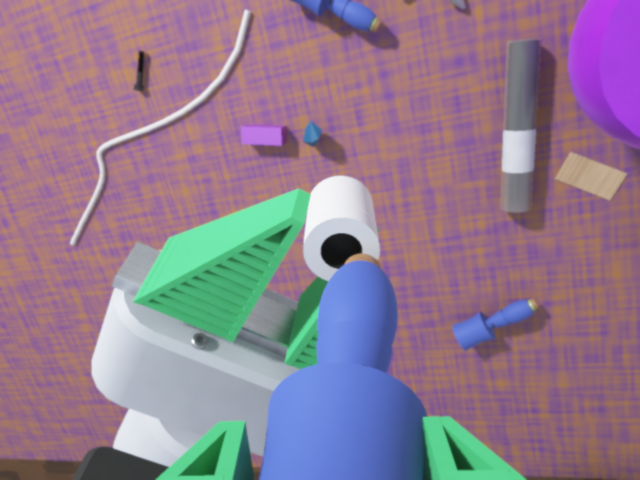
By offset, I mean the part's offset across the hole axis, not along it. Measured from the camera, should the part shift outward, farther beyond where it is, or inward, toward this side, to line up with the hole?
Inward
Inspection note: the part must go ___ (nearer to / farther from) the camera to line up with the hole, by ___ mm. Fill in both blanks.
Nearer to, 4.6 mm
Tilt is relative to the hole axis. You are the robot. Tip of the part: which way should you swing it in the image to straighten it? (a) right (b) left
b
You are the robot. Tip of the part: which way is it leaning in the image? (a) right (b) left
a
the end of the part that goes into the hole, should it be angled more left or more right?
left
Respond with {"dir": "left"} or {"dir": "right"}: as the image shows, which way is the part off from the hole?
{"dir": "right"}
